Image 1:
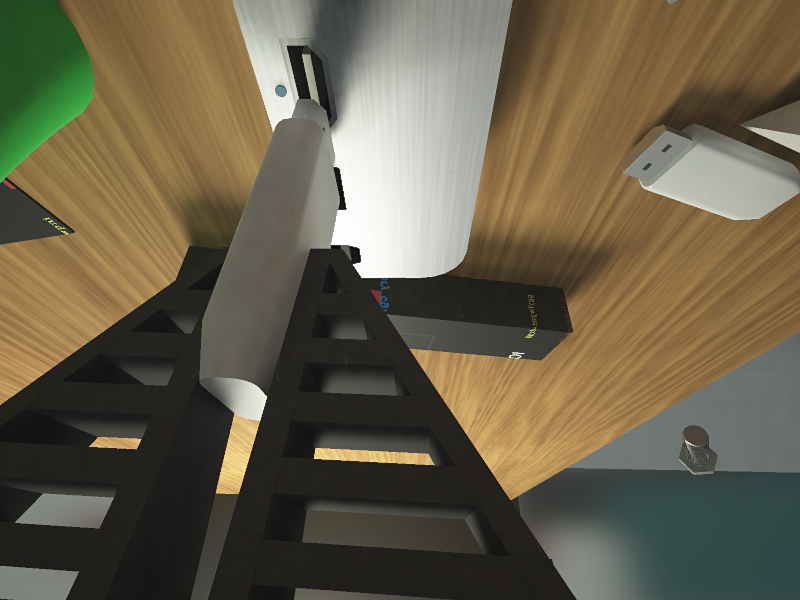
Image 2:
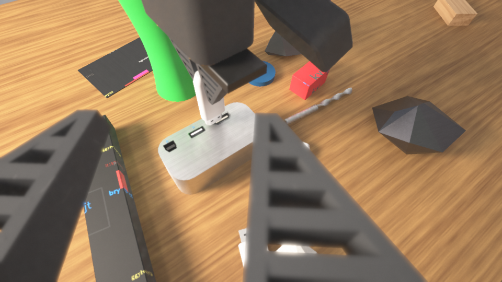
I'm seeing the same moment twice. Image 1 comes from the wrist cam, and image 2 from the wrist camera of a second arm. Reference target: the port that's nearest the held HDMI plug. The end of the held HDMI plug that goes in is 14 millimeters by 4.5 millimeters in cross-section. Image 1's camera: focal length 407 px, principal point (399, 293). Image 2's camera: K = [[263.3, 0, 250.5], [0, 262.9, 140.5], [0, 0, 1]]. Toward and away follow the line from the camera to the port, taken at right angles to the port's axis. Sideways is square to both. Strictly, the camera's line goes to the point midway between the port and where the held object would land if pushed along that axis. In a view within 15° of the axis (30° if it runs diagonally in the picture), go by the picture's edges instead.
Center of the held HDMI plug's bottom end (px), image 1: (319, 134)
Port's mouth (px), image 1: (312, 90)
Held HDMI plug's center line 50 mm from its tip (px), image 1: (246, 400)
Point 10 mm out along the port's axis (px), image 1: (303, 124)
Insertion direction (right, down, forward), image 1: [0.02, -0.83, 0.56]
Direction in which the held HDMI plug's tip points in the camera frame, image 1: [0.06, -0.83, 0.55]
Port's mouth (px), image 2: (221, 118)
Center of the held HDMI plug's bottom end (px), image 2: (214, 120)
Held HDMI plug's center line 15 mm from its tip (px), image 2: (212, 108)
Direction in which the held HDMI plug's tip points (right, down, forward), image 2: [-0.01, 0.56, 0.83]
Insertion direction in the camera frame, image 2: [-0.04, 0.53, 0.85]
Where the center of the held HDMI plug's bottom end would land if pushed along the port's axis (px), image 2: (214, 122)
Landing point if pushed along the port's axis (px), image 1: (321, 125)

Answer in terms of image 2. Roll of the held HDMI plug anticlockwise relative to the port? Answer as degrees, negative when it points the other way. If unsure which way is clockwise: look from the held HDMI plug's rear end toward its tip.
1

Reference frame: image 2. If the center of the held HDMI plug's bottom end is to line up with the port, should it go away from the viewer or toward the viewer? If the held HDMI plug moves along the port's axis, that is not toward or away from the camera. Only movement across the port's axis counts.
Away

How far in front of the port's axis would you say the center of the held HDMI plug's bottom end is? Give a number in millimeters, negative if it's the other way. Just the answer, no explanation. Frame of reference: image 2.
3.5

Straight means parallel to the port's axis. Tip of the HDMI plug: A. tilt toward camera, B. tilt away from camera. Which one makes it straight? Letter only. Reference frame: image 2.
B

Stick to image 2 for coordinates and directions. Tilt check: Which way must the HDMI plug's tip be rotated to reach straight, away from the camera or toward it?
The tip must be rotated 2° away from the camera.

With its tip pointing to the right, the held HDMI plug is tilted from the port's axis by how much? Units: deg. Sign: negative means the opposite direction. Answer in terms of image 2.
1
